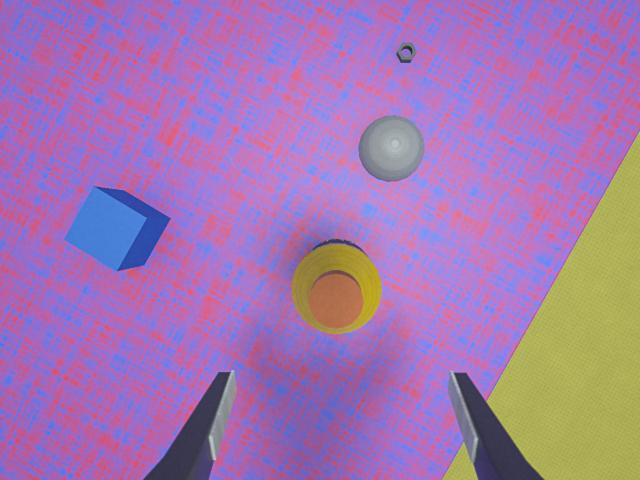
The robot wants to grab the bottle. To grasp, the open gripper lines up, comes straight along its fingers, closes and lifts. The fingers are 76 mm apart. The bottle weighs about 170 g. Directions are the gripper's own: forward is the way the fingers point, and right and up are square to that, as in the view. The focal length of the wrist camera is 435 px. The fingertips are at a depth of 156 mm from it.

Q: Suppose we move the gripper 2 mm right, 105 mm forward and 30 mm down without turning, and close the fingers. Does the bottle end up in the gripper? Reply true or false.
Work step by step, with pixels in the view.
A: Open fingertips: (281, 302) and (406, 301)
Their height above the table: 86 mm
Way in: clear.
The fingers overlap it by 30 mm from their tips.
Width at the pads: 52 mm
Once gripped, the pads press on it about 5° from head-on.
Weight: about 170 g
Center of mass: (336, 281)
The pads can hold that.
Answer: true

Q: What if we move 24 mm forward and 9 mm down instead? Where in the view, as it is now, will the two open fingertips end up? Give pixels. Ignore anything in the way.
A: (250, 358) and (432, 358)

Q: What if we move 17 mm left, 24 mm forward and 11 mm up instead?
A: (203, 317) and (393, 316)

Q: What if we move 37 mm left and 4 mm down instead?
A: (136, 388) and (343, 389)

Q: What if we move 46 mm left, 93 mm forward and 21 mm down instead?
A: (195, 300) and (326, 300)
